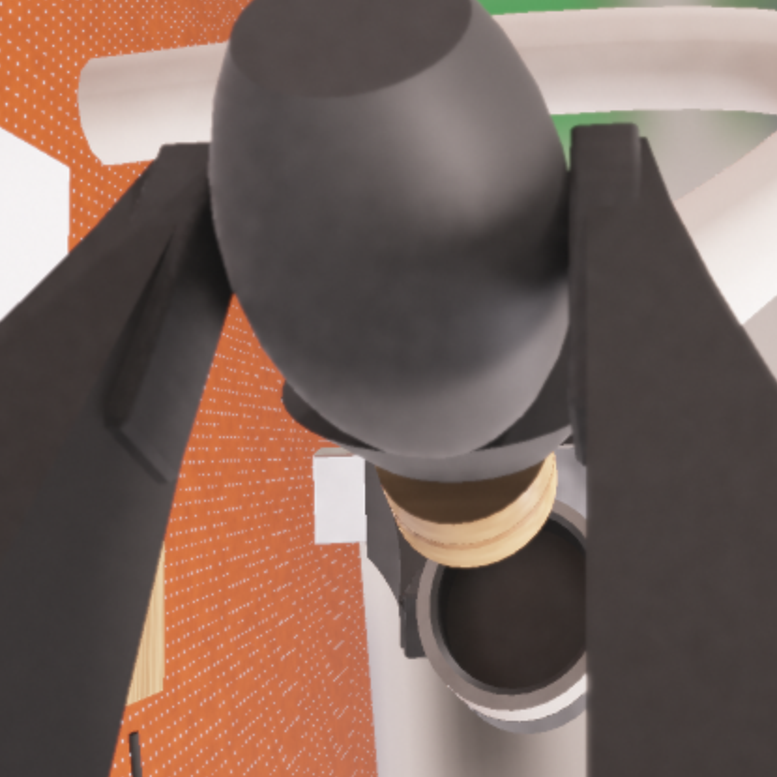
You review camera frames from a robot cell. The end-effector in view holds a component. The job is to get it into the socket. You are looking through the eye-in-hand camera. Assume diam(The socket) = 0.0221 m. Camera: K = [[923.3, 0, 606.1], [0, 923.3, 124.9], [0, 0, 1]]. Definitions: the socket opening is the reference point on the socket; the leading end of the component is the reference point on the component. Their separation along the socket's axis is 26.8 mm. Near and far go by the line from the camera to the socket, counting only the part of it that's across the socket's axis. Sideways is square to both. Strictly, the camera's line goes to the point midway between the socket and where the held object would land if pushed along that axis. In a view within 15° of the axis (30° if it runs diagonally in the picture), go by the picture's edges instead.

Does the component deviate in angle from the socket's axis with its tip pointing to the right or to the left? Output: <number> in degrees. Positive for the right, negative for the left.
-4
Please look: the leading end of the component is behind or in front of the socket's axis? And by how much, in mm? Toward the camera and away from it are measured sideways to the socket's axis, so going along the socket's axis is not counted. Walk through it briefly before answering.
Tip at (476, 486), socket at (516, 594)
Gap along the axis ≈ 26.8 mm
Pushed straight in, it lands at (503, 549)
Its miss has a component of 44.8 px away from the viewer
Scale that way ≈ 7.41 px/mm
Offset = 44.8 / 7.41 = 6.0 mm
=> 6.0 mm behind
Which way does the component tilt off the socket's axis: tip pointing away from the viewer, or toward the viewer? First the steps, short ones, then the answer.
If it were straight, the component would be seen about 20° from end-on
It's seen about 28° from end-on
Its rear end leans 28 - 20 = 8° away from the viewer, so its tip points toward the viewer
=> toward
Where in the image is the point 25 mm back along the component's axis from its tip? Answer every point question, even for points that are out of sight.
(444, 369)
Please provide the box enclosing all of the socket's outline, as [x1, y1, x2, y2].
[435, 511, 595, 687]
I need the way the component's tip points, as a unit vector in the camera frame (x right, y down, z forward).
[0.03, 0.74, 0.68]
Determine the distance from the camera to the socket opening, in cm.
14.3 cm
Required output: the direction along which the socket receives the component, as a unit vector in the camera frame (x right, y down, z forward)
[0.04, 0.64, 0.77]
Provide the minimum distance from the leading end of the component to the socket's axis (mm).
6.1
